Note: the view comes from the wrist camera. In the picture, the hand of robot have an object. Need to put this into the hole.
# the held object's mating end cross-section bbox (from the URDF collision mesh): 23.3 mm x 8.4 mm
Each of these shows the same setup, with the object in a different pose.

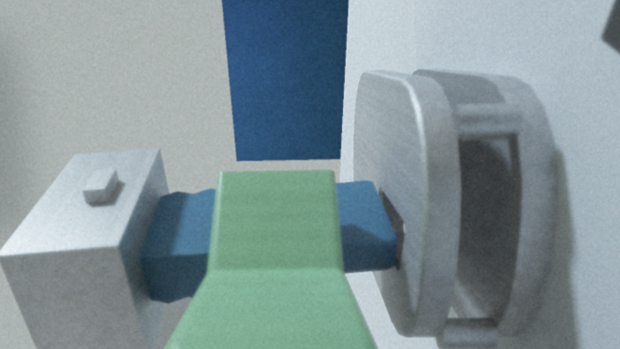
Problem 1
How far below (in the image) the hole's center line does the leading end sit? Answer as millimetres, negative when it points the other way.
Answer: -0.5
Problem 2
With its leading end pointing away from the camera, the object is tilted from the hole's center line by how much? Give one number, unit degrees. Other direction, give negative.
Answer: 1
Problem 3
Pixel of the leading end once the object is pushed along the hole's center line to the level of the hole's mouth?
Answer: (387, 224)
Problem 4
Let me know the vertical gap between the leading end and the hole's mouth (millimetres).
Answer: 0.7 mm

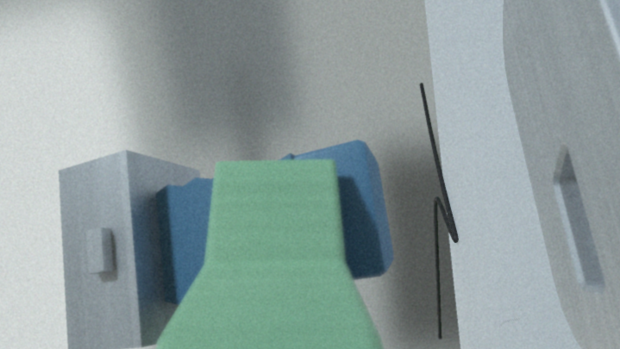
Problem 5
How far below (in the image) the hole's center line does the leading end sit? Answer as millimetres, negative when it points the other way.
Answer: -5.0
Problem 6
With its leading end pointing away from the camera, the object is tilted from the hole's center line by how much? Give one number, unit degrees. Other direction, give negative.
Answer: -14
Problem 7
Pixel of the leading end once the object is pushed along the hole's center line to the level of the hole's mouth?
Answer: (570, 190)
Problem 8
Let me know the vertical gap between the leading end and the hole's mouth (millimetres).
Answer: 29.9 mm

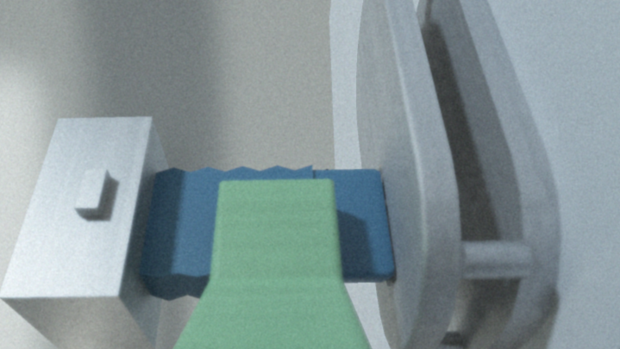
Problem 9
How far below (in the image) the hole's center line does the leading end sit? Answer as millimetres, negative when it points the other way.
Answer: 0.0
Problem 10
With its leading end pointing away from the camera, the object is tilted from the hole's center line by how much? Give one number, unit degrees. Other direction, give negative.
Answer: 0
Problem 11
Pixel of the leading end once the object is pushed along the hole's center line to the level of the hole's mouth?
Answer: (384, 229)
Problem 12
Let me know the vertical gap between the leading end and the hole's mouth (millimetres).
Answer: 0.2 mm

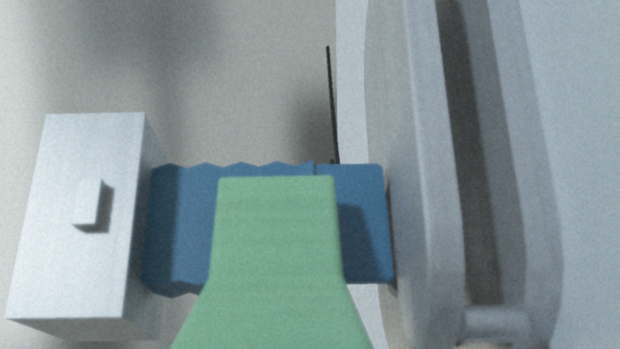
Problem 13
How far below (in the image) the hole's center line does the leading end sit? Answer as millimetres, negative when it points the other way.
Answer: -1.4
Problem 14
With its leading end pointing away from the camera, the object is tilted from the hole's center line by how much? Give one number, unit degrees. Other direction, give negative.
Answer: 0
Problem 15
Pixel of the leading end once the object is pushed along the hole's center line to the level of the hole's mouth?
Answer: (389, 227)
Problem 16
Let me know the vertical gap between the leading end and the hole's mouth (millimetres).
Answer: 1.0 mm

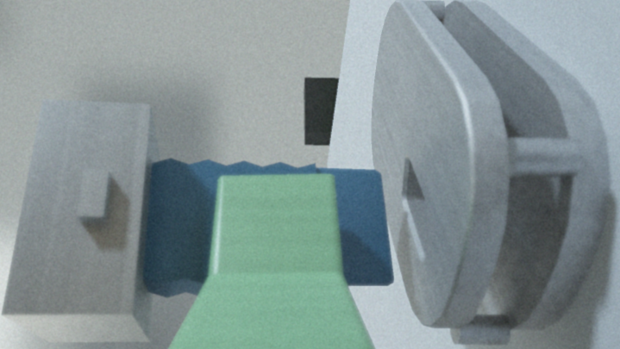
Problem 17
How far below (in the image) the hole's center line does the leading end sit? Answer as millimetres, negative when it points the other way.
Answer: 4.5
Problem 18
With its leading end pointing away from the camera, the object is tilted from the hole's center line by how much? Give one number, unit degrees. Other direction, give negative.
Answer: 7
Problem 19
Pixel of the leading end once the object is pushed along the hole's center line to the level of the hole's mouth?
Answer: (408, 231)
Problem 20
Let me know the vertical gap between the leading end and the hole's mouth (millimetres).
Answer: 5.3 mm

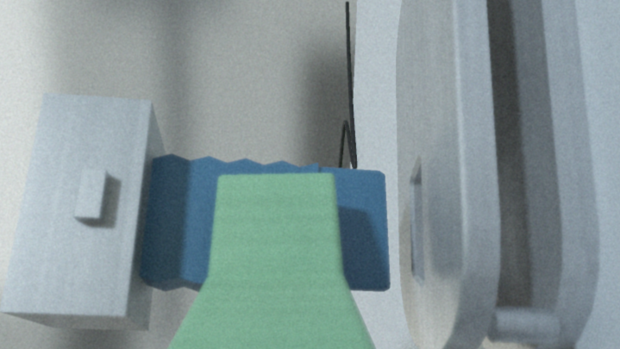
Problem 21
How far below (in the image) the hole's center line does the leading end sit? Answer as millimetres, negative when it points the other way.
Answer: 2.4
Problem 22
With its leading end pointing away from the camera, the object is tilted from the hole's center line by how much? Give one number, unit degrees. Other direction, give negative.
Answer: 7
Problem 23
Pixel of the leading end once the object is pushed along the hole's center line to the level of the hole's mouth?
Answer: (415, 234)
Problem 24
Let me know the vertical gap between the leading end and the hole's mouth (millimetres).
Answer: 6.4 mm

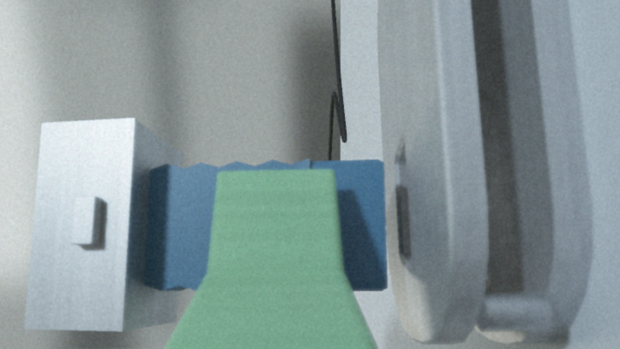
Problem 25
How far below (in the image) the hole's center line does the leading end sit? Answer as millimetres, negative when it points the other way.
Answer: 3.9
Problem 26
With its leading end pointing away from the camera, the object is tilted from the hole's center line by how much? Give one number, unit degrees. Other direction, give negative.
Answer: -8
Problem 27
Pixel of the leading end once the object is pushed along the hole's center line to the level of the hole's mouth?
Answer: (403, 225)
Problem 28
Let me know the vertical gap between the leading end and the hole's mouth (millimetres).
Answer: 3.2 mm

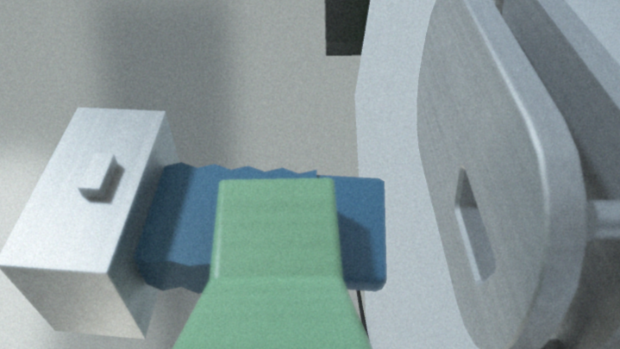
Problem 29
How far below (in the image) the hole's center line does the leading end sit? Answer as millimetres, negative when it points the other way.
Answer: 2.1
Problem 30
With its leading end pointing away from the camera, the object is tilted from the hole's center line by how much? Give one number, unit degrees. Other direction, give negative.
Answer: -3
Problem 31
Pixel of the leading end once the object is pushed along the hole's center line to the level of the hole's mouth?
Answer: (466, 238)
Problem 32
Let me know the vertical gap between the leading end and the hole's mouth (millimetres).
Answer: 15.3 mm
